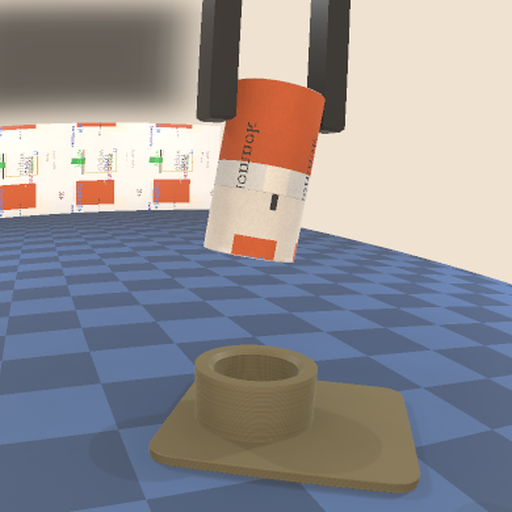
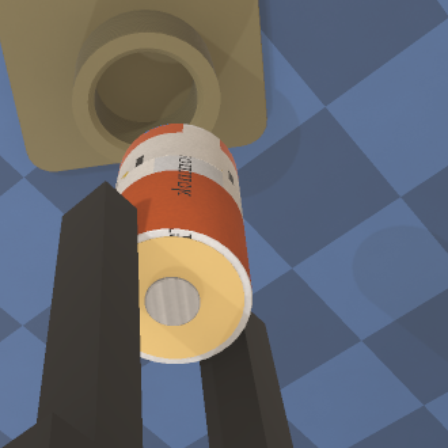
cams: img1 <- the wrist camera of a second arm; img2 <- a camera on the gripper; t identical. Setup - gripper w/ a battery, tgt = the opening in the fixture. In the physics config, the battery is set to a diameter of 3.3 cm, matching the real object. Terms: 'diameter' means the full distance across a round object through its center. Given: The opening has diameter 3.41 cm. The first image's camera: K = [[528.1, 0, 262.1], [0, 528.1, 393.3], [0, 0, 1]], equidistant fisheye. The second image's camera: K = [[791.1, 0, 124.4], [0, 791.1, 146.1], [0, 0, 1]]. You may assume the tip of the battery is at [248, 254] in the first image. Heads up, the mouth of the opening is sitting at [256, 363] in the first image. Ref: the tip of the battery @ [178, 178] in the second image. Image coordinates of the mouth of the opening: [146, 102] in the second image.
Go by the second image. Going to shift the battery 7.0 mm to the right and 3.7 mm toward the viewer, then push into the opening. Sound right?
Not yet. That move goes the wrong way. Swing the battery's tail end 5° to the right and 7° away from the viewer, pivoting on its tip. Shift the battery 7.0 mm to the left and 3.7 mm toward the viewer. Then push it straight in.
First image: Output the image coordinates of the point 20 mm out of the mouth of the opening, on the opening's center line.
[259, 314]
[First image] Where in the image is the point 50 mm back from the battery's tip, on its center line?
[273, 119]
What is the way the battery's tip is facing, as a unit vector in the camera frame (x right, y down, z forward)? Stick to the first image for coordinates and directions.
[-0.18, 0.93, 0.33]
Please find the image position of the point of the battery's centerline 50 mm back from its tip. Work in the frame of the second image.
[173, 272]
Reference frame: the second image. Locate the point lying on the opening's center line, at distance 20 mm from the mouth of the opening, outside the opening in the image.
[148, 130]
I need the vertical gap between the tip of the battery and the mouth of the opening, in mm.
43.9 mm
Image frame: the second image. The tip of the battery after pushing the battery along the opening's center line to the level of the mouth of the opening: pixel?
[168, 110]
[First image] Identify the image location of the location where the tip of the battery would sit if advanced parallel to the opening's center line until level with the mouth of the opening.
[243, 368]
